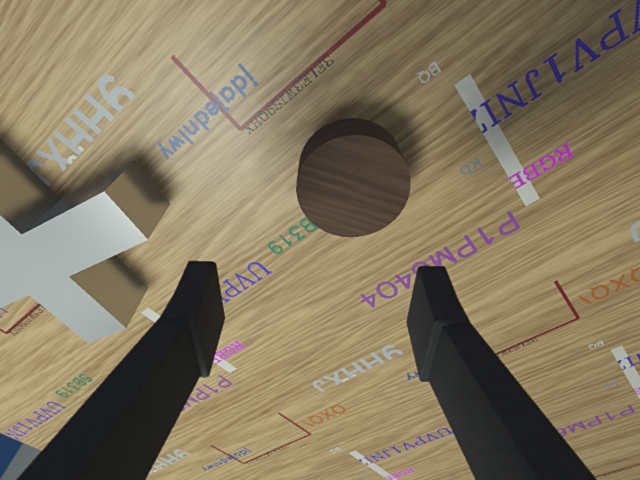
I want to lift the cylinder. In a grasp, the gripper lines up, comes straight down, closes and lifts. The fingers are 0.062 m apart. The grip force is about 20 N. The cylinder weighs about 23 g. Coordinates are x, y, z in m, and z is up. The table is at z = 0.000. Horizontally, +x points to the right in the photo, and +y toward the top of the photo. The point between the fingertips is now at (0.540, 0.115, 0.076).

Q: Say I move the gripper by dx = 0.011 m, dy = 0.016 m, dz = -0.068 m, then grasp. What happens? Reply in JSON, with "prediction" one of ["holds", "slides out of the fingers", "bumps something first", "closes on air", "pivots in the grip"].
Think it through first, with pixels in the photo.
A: Open fingertips: (272, 159) and (412, 162)
Their height above the table: 0.008 m
Way in: clear.
The fingers overlap it by 0.013 m from their tips.
Width at the pads: 0.048 m
Once gripped, the pads press on it head-on.
Weight: about 23 g
Center of mass: (351, 179), 0.008 m horizontally from the middle of where it's gripped
The pads can hold that.
Answer: {"prediction": "holds"}

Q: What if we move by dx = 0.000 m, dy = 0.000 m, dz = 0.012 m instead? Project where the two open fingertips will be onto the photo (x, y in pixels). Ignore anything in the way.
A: (213, 317) and (418, 321)

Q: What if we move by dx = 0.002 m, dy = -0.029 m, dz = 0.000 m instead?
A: (238, 351) and (406, 354)
